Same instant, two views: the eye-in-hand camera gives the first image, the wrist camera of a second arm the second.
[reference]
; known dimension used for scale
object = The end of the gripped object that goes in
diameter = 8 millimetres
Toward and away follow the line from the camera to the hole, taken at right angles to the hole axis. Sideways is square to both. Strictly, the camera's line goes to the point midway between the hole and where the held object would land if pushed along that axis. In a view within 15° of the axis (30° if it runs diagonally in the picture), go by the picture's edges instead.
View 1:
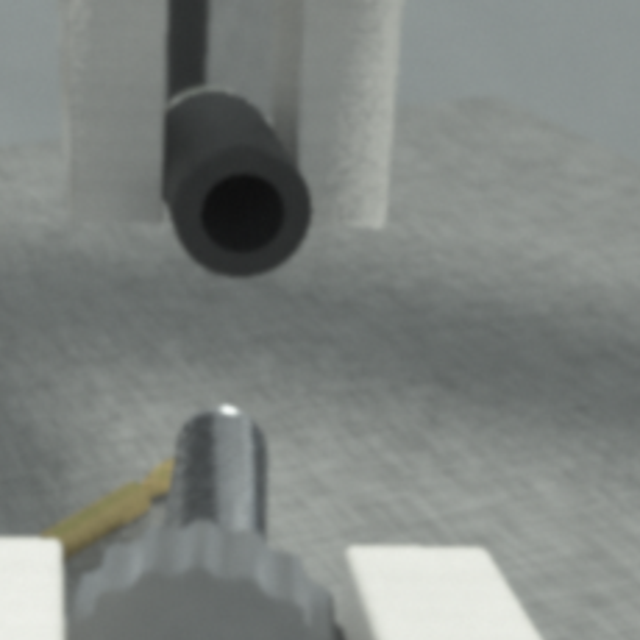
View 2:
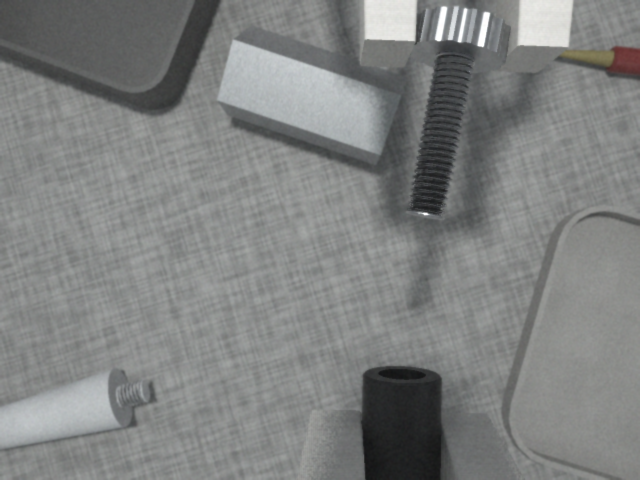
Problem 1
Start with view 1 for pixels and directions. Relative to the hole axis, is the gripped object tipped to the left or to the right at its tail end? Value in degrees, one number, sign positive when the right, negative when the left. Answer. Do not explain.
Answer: -9
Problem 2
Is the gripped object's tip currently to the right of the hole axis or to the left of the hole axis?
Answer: left
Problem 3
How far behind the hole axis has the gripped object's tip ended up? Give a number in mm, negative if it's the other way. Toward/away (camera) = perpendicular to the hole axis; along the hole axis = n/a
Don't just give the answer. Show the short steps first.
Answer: View 1: tip at [222, 447], hole at [242, 213]
View 2: tip at [425, 216], hole at [401, 374]
Let g be the gap along the axis, d the offset away from view 1's camera, and s the offset to the right in view 1
s ≈ -9.6 mm
In view 1 it looks 17.2 mm out along the axis: 0.34 g + 0.94 d + 0.08 s = 17.2
In view 2 it looks 30.5 mm out along the axis: 0.97 g + 0.2 d - 0.11 s = 30.5
Solving: g = 28.5 mm, d = 8.8 mm
Final answer: 8.8
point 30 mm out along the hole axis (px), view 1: [296, 323]
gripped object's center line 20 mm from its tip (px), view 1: [212, 563]
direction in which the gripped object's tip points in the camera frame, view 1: [0.19, -0.23, 0.95]
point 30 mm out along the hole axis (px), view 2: [404, 205]
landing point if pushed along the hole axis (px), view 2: [422, 360]
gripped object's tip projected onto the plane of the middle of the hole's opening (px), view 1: [184, 324]
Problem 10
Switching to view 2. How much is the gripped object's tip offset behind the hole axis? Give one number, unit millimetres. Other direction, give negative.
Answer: 12.5
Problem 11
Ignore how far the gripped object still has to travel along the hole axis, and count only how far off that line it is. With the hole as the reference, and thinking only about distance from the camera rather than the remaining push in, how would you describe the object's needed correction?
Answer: Closer to the camera
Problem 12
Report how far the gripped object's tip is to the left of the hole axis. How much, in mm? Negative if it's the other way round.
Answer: -3.8
